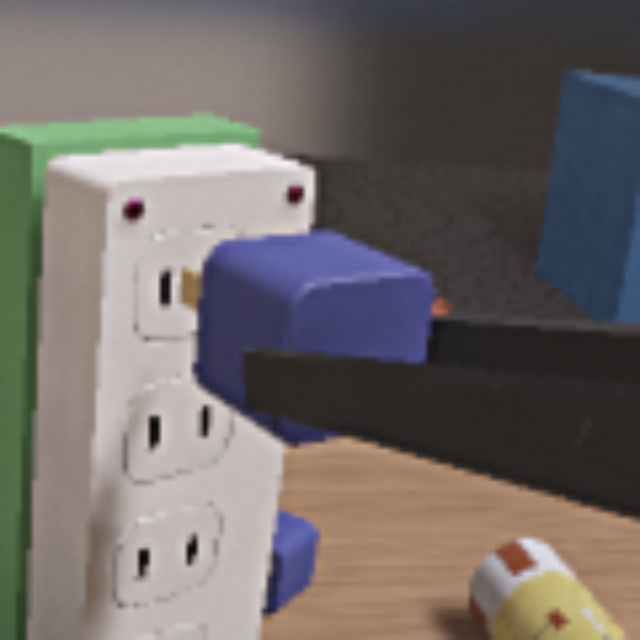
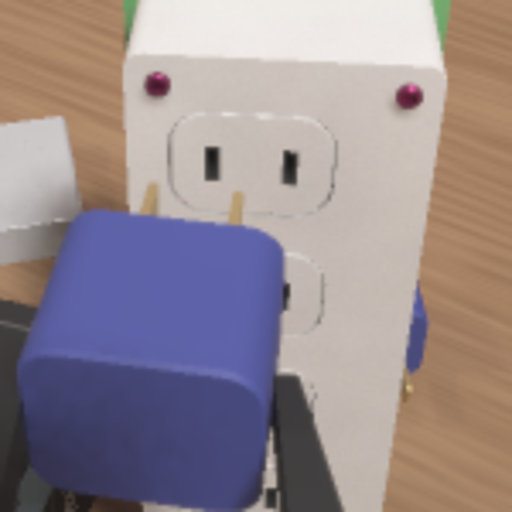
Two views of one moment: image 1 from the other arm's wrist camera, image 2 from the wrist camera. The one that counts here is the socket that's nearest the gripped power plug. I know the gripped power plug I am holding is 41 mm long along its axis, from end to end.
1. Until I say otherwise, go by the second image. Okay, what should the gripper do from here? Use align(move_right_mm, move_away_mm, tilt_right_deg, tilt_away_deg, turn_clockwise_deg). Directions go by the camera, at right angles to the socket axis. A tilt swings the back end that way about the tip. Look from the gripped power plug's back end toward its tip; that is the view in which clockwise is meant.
align(8.1, 5.8, 5, 0, 0)
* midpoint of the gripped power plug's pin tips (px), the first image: (212, 281)
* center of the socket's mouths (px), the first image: (192, 284)
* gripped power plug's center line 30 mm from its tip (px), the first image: (315, 335)
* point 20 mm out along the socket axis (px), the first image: (258, 315)
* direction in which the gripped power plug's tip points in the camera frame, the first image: [-0.43, -0.35, 0.83]
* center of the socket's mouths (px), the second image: (251, 166)
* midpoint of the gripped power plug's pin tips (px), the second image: (196, 201)
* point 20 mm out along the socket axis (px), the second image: (246, 255)
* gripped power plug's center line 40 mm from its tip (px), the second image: (142, 429)
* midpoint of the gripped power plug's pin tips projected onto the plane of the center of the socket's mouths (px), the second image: (203, 134)
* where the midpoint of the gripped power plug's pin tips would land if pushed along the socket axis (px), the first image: (161, 257)
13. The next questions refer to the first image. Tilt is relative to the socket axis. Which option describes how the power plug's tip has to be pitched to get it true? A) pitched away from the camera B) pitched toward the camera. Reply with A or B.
B
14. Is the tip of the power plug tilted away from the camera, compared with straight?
Yes
